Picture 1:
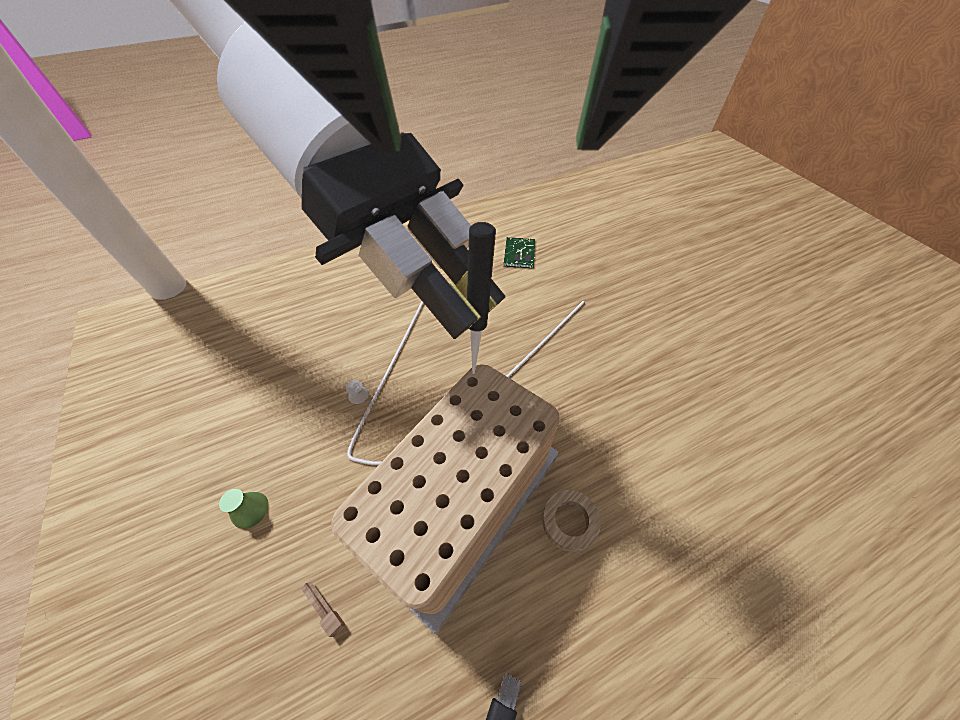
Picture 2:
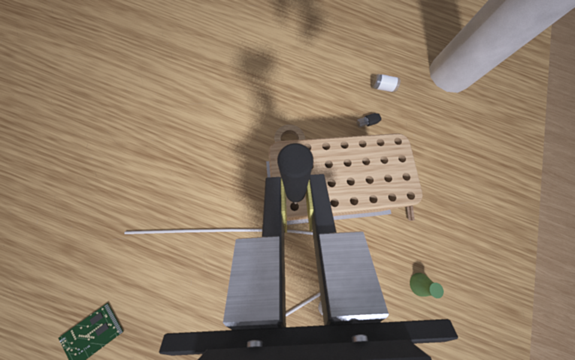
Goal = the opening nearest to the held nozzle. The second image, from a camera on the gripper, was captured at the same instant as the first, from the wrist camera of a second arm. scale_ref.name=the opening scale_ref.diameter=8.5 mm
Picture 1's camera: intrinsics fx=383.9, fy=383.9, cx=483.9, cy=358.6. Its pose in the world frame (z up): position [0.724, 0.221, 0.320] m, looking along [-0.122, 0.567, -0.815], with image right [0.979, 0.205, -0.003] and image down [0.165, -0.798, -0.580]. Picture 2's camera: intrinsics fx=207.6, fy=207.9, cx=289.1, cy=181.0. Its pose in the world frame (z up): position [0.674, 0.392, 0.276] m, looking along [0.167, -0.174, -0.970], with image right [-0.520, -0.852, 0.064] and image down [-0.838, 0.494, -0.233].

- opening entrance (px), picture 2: (294, 206)
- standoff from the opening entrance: 13.4 mm
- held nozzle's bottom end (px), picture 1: (473, 373)
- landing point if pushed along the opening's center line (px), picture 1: (473, 383)
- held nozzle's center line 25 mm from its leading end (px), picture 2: (295, 198)
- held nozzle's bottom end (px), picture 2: (295, 202)
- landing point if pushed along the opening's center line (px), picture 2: (294, 204)
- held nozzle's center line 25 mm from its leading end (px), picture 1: (474, 349)
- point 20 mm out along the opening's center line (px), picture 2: (296, 203)
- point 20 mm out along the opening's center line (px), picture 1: (471, 366)
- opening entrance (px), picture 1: (472, 381)

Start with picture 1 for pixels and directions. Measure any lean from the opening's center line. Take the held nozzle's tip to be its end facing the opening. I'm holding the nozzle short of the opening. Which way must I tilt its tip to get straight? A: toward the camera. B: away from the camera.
B

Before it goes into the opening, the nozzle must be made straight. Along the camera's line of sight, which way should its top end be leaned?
Toward the camera

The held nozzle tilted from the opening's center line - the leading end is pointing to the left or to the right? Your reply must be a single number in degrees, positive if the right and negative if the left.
-4
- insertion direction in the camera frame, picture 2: [-0.06, 0.23, 0.97]
